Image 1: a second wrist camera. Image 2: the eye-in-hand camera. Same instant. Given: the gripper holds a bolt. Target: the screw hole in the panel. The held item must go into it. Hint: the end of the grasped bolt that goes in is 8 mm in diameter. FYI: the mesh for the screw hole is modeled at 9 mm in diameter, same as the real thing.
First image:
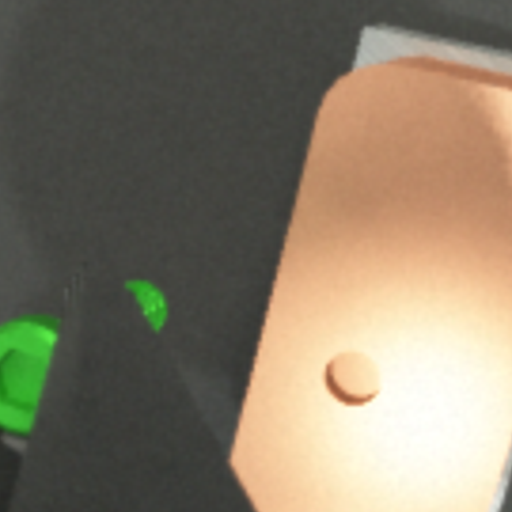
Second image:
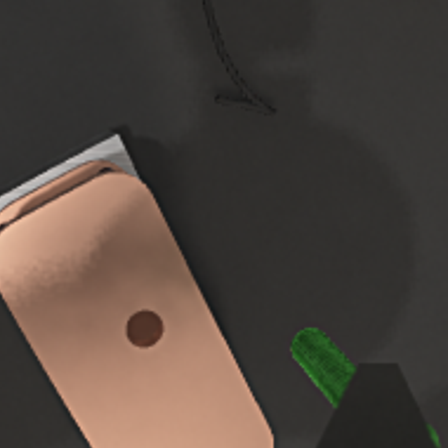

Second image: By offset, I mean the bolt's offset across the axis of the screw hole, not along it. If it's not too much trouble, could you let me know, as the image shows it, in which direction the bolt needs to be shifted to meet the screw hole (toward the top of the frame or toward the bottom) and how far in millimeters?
Toward the bottom of the frame, 1.5 mm
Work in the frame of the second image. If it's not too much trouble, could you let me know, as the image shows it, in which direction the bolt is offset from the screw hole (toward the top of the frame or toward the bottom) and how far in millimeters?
Toward the top of the frame, 1.5 mm
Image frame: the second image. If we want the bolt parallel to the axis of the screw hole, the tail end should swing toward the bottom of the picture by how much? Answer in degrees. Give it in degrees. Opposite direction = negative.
-5
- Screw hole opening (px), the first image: (352, 378)
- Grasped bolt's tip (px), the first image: (140, 307)
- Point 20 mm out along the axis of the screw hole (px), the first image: (327, 414)
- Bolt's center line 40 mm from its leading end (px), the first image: (50, 362)
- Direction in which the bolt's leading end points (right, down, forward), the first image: [0.33, -0.13, 0.93]
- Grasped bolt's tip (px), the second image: (308, 344)
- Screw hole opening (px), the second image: (144, 329)
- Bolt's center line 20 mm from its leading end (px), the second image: (342, 382)
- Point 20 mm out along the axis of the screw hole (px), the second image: (160, 354)
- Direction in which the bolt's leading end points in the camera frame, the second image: [-0.36, -0.39, 0.85]
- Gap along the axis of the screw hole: 30.4 mm
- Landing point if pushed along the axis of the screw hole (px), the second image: (265, 308)
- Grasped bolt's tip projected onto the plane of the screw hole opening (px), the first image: (201, 269)
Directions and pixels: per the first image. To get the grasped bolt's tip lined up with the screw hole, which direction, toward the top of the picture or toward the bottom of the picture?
Down
